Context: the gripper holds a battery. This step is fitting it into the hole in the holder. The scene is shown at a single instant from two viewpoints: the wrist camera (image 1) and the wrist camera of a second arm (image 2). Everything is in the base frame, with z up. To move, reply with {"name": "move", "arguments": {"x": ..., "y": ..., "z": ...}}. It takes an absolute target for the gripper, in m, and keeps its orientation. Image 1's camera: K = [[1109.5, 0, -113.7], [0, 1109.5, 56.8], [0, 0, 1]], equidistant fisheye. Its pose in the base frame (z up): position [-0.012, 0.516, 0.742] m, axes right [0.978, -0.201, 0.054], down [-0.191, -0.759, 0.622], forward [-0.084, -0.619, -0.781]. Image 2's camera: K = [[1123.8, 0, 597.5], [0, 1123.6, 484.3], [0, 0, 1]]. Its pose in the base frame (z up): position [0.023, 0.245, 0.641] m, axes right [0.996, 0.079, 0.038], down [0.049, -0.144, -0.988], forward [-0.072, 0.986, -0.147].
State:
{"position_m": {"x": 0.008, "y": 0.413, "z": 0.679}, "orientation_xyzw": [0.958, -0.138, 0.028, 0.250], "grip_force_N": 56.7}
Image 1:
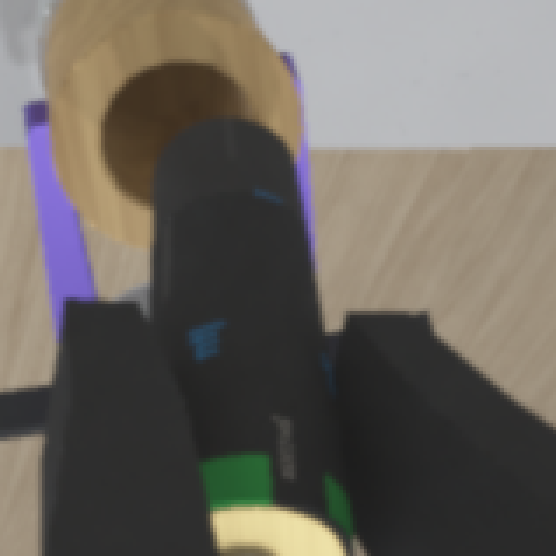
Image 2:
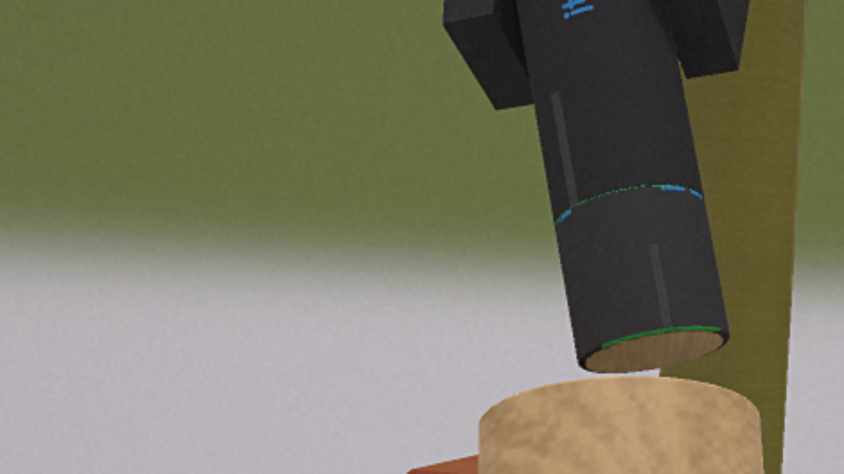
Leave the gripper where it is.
{"name": "move", "arguments": {"x": 0.008, "y": 0.413, "z": 0.679}}

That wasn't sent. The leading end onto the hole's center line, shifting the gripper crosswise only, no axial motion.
{"name": "move", "arguments": {"x": 0.003, "y": 0.417, "z": 0.677}}
